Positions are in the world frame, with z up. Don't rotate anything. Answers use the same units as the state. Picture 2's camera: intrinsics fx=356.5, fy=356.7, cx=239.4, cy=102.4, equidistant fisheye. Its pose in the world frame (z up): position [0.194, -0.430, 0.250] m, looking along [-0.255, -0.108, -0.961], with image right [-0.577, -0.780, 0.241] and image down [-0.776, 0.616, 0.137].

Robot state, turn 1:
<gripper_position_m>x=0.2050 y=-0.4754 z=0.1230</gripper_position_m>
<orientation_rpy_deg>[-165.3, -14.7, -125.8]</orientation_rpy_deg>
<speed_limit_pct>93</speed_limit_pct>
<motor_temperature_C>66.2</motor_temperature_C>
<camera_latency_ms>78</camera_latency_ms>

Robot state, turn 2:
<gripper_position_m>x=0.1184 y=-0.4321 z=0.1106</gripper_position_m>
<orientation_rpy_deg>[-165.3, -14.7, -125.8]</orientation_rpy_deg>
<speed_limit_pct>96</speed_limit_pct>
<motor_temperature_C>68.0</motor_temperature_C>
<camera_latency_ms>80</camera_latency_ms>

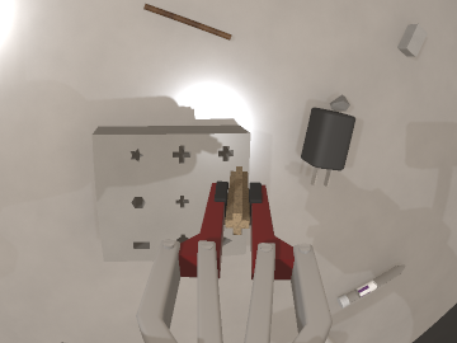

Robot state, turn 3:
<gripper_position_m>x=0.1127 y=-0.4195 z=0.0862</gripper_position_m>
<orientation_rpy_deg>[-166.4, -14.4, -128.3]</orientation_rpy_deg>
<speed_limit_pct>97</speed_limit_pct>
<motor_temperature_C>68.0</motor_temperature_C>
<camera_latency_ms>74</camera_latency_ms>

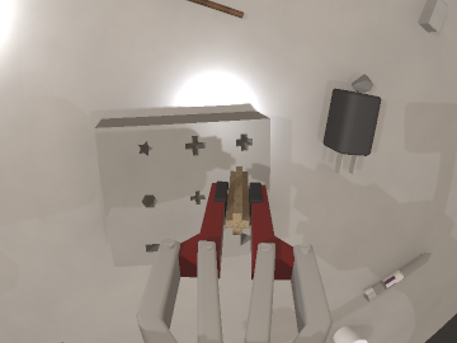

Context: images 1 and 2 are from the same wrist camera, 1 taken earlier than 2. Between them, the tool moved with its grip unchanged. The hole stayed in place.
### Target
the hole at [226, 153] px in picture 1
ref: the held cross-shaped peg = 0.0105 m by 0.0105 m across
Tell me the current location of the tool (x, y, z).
x=0.1127 y=-0.4195 z=0.0862

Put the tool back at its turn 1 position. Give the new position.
x=0.2050 y=-0.4754 z=0.1230

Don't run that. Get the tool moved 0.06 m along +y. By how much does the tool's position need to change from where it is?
x=0.0000 y=0.0600 z=0.0000
